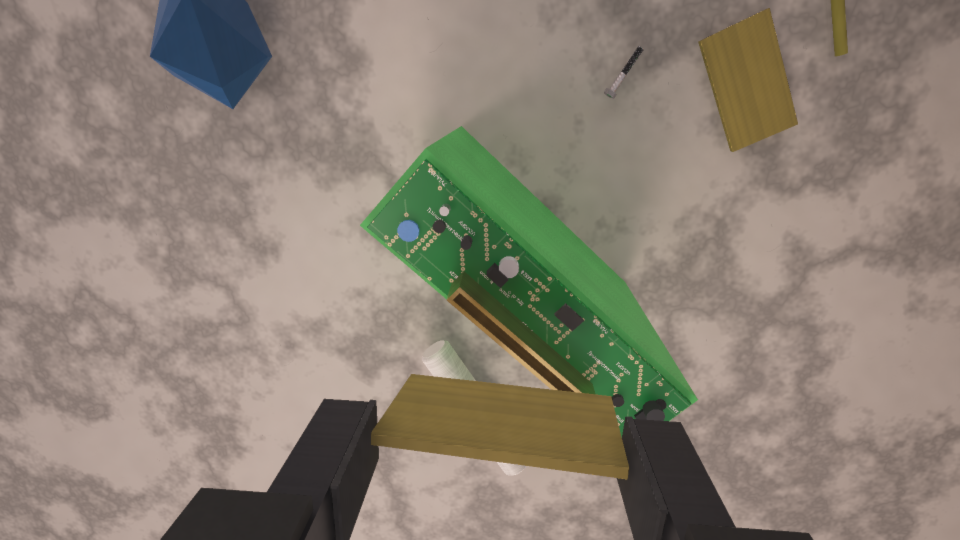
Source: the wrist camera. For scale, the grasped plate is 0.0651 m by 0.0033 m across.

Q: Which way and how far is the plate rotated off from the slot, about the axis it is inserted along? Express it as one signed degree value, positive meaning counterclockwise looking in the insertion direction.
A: +41°
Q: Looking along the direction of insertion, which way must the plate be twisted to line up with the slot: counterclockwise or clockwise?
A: clockwise
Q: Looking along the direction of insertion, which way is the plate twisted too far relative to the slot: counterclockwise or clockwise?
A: counterclockwise
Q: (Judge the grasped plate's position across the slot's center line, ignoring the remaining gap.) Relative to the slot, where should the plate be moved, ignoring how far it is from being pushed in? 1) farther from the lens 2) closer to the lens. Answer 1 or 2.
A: 2
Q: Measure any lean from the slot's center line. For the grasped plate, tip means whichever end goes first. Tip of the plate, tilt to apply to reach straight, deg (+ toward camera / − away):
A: 8°
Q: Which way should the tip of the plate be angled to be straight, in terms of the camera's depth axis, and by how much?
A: Toward the camera, 8°
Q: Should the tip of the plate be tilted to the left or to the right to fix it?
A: The tip should be tilted to the left.
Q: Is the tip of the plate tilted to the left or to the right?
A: The tip is tilted to the right.
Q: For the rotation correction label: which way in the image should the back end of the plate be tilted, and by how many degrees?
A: Right, 5°
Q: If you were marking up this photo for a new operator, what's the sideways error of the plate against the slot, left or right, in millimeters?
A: Left, 6 mm
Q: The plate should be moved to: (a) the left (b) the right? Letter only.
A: b
